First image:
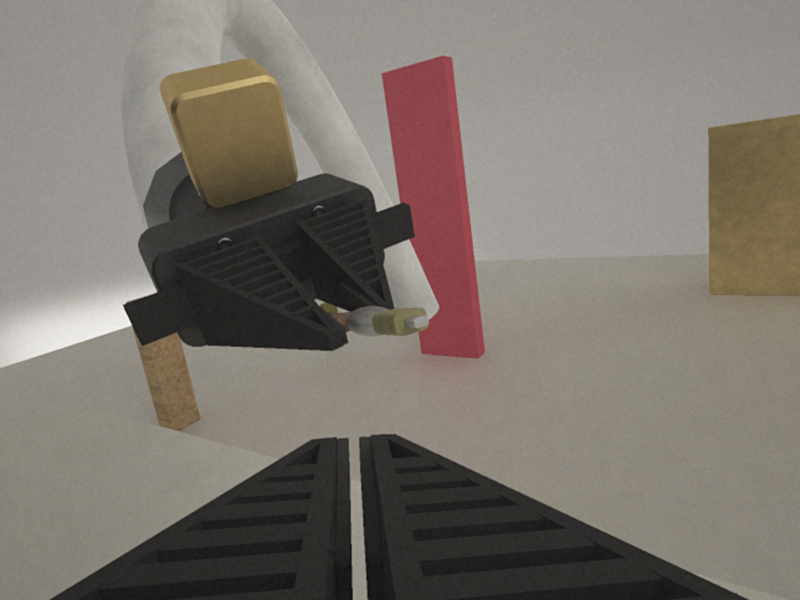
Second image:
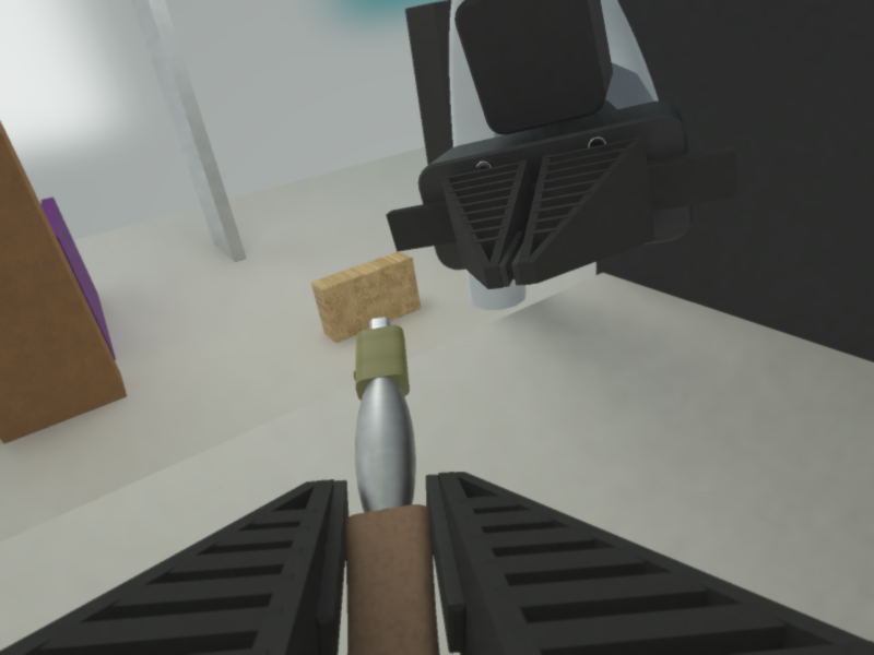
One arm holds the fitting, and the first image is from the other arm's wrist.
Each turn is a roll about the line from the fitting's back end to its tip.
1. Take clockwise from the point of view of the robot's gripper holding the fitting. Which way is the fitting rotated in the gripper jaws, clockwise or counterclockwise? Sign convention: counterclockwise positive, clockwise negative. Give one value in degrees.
+9

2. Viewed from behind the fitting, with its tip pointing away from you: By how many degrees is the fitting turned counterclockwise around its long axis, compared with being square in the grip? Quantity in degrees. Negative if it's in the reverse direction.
+9

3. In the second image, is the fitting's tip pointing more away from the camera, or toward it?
Away

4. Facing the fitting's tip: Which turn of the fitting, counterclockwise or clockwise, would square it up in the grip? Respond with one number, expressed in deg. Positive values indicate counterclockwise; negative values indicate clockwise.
+9
